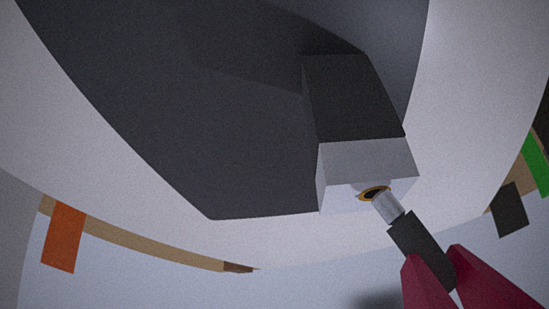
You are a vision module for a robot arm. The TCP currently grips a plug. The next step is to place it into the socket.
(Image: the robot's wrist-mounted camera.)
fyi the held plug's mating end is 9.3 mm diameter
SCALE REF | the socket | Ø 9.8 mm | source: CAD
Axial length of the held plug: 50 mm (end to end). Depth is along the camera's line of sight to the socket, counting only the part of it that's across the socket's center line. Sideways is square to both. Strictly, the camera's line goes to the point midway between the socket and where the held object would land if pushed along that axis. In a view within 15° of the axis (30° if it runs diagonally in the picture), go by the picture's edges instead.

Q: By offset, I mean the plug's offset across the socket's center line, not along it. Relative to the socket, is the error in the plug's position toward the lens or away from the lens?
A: Toward the lens
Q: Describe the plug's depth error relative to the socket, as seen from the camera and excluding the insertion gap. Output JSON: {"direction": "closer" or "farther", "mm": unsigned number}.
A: {"direction": "closer", "mm": 3}
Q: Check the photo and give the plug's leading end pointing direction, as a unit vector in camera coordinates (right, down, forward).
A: [-0.49, -0.70, 0.52]
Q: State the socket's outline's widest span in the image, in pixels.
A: 23 px
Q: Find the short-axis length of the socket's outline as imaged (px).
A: 9 px
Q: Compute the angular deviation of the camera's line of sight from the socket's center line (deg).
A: 68 deg
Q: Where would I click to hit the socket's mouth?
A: (374, 193)
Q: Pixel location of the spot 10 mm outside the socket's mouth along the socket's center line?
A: (379, 215)
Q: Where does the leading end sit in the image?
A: (377, 193)
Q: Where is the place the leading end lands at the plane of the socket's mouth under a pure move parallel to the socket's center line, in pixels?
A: (376, 190)
